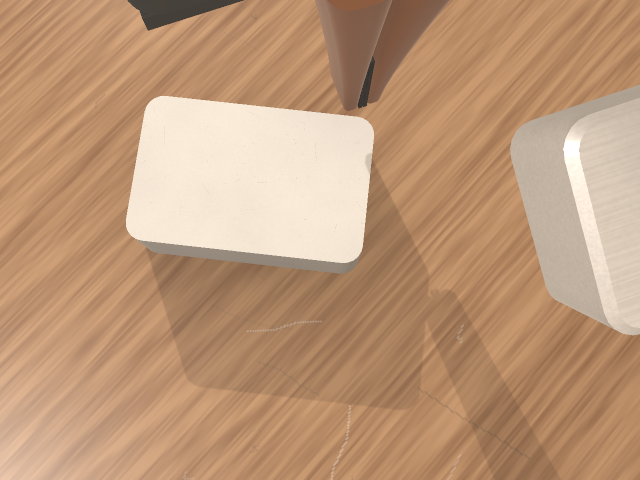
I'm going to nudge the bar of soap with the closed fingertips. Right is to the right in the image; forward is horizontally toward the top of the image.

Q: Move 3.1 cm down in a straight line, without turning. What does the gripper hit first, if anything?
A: The bar of soap
